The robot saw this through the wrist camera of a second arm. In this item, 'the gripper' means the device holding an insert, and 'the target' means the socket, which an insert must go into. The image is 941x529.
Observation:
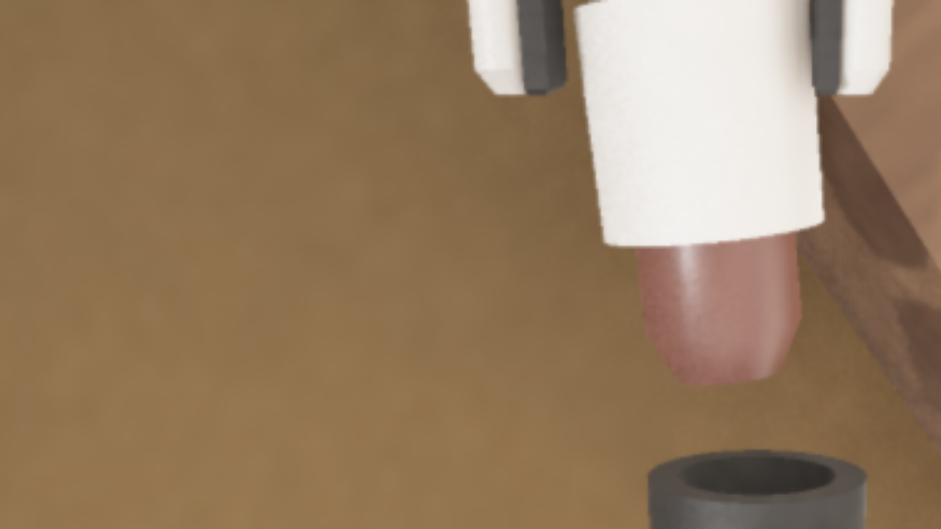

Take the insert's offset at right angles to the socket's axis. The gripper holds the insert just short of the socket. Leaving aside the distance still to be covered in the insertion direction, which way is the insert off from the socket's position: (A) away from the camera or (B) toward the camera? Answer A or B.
A

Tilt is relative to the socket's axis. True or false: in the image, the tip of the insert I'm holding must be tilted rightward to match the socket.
False

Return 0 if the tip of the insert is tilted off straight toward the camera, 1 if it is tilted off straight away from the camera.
1

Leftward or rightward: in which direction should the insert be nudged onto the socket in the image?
Rightward
